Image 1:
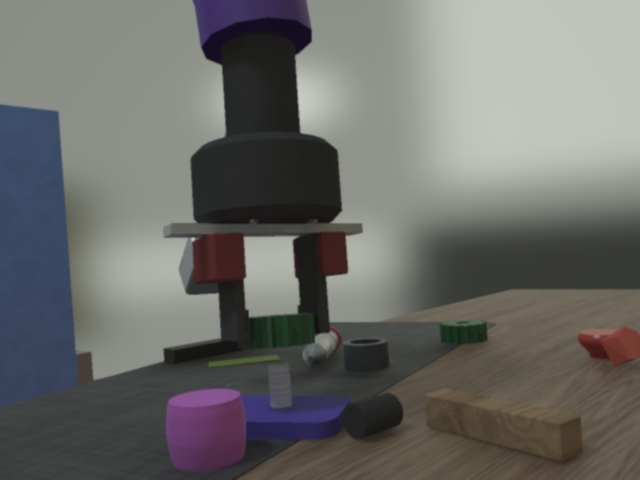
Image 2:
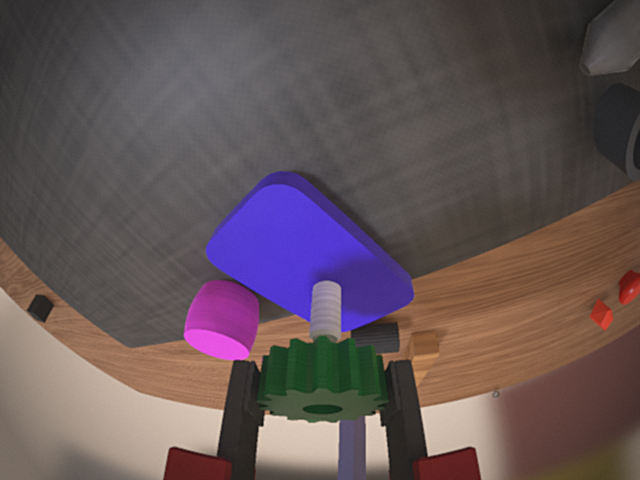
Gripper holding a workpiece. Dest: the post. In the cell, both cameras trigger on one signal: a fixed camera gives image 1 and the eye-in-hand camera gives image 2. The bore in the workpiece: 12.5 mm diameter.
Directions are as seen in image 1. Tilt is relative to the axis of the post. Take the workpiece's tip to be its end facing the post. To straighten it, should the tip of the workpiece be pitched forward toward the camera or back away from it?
The tip should be pitched back away from the camera.

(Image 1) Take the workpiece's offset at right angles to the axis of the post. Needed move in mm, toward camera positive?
-1.0 mm

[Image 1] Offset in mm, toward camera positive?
1.0 mm
